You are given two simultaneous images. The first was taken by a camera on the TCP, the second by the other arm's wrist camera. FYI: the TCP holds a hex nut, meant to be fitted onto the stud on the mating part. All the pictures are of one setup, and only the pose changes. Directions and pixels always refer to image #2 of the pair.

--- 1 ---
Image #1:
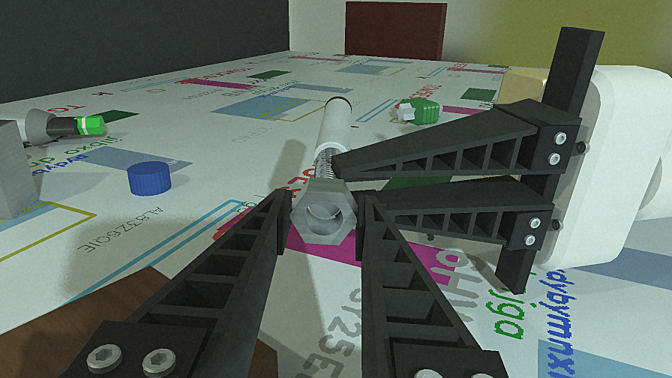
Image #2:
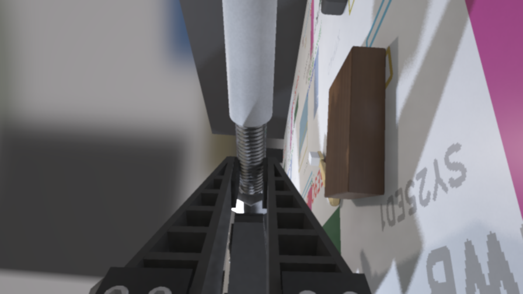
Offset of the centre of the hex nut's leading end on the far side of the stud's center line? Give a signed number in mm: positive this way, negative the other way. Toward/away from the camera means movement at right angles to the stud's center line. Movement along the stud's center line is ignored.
0.0
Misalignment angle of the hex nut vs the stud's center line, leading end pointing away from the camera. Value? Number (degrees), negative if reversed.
0
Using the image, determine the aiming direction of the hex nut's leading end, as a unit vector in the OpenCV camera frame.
[0.01, -0.73, -0.68]
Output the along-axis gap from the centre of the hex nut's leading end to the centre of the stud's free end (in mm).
0.2

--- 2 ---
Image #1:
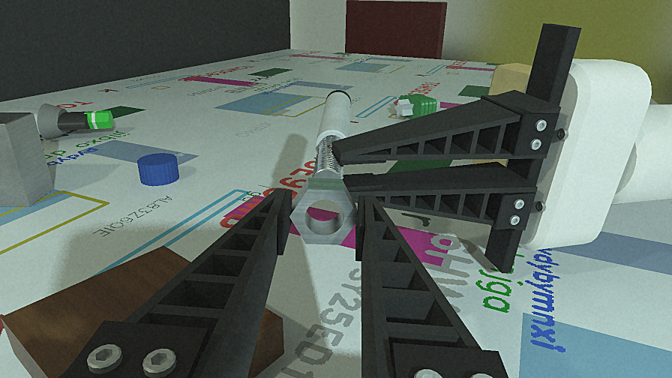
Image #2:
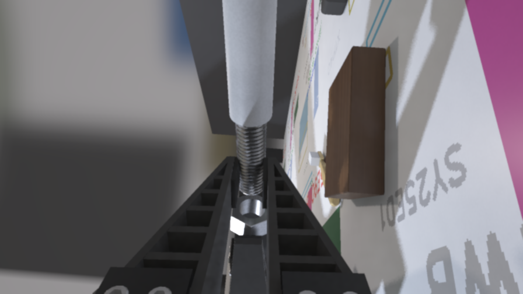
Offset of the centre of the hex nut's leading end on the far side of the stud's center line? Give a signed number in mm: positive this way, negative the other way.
0.0
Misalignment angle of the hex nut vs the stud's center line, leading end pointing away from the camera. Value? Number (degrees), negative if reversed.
+5
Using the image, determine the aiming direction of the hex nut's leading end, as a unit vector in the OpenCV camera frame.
[0.08, -0.79, -0.61]
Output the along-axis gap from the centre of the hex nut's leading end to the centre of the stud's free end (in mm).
16.9

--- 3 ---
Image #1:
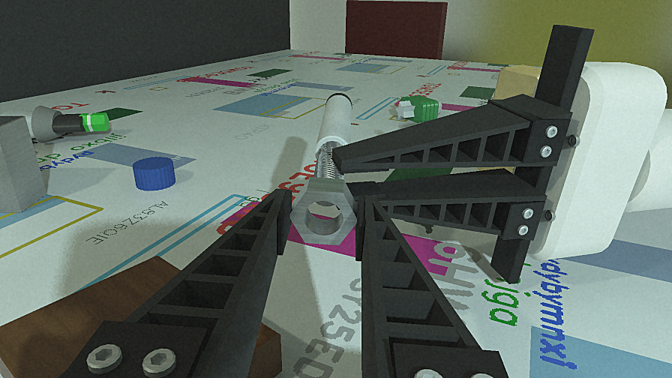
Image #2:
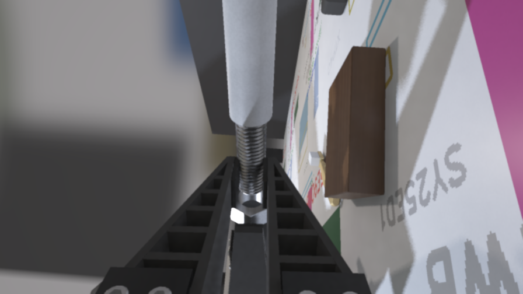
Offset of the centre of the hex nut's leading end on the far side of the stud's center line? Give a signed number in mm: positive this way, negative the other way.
0.0
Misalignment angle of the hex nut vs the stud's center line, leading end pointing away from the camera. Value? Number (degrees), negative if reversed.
0
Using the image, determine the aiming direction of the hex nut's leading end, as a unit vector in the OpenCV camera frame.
[0.01, -0.73, -0.68]
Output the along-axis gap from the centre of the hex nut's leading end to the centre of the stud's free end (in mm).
8.1
